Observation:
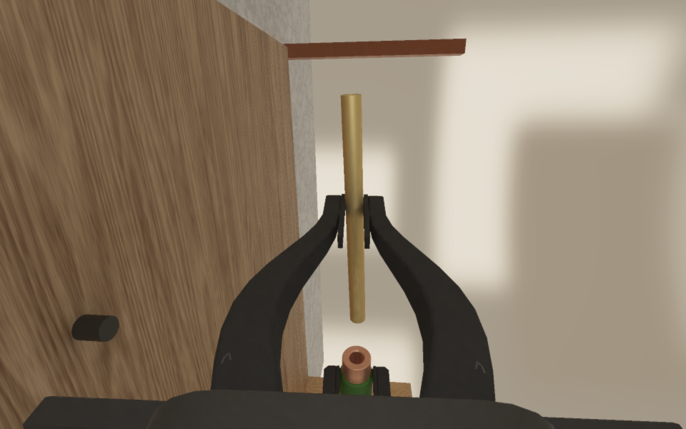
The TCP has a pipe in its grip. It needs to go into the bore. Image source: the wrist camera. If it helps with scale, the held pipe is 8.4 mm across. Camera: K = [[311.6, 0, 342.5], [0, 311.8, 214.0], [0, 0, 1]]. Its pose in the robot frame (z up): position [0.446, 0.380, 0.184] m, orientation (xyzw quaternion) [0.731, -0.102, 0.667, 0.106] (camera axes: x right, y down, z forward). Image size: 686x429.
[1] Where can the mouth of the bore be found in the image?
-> (356, 357)
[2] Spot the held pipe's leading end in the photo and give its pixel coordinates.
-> (357, 318)
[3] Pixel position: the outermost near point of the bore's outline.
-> (356, 363)
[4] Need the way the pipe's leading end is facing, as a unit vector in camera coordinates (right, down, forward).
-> [0.04, 0.91, 0.40]
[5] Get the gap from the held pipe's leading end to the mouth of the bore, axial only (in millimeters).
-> 27 mm
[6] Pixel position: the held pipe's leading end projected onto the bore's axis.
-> (357, 320)
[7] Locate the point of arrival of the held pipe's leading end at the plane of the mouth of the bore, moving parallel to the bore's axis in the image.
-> (356, 353)
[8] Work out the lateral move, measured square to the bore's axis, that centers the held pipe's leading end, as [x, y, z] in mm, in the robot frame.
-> [-2.2, -0.3, 0.1]
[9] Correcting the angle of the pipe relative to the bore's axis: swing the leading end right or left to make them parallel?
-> left
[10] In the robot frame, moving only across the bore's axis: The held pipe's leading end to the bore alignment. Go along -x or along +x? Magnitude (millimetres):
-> -x, 2 mm
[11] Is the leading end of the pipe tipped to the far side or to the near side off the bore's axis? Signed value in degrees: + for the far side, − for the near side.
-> -1
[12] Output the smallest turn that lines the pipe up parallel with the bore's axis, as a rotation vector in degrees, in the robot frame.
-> [3, 0, 1]
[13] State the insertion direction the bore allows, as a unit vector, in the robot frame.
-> [0.15, -0.99, -0.02]
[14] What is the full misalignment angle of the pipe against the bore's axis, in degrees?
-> 3°
